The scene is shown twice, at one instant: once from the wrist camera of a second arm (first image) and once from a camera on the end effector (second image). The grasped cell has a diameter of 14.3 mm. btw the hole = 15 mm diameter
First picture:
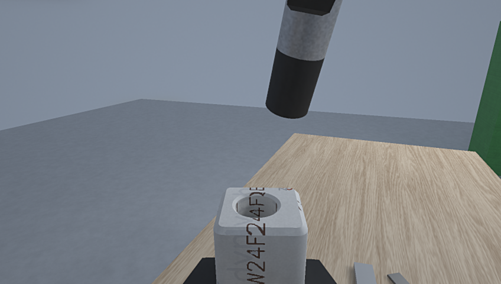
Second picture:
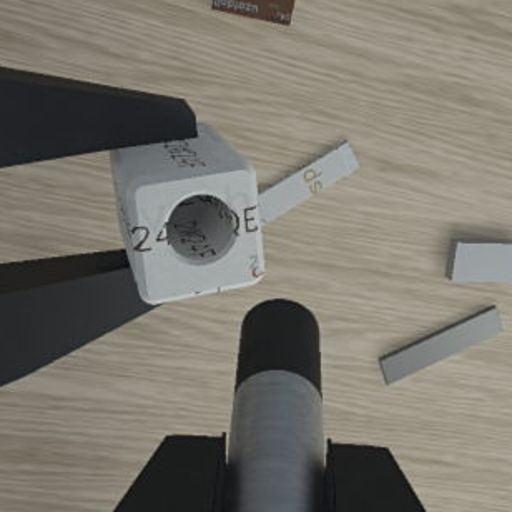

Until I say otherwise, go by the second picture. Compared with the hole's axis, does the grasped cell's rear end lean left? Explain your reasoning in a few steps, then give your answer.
Tip at (280, 330)
30 mm back along its center line: (275, 458)
If it were straight, that would be at (340, 421)
The difference has a component of 60.2 px left
At about 6.55 px/mm, that's 60.2 / 6.55 = 9.2 mm
Its rear end leans asin(9.2 / 30) = 18° that way, so its tip points right
=> yes
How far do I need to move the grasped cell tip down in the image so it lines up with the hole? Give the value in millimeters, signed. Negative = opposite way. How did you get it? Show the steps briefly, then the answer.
Tip at (280, 330), hole at (201, 228)
Gap along the axis ≈ 32.3 mm
Pushed straight in, it lands at (237, 265)
Its miss has a component of 39.9 px down in the image
Scale that way ≈ 4.36 px/mm
Offset = 39.9 / 4.36 = 9.2 mm
=> -9.2
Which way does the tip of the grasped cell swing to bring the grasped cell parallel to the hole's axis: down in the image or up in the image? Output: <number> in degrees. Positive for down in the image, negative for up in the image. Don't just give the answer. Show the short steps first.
Tip at (280, 330)
30 mm back along its center line: (275, 458)
If it were straight, that would be at (340, 421)
The difference has a component of 35.5 px down in the image
At about 6.2 px/mm, that's 35.5 / 6.2 = 5.7 mm
Its rear end leans asin(5.7 / 30) = 11° that way, so its tip points up in the image
=> 11
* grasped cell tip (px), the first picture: (286, 107)
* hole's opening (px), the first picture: (256, 203)
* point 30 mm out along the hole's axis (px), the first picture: (256, 119)
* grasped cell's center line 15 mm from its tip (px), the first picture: (297, 64)
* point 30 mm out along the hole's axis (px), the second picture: (234, 282)
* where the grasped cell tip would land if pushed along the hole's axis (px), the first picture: (283, 194)
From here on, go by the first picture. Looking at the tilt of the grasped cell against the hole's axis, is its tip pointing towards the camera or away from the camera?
away
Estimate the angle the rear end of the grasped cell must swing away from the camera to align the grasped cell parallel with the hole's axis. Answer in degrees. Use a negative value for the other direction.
19
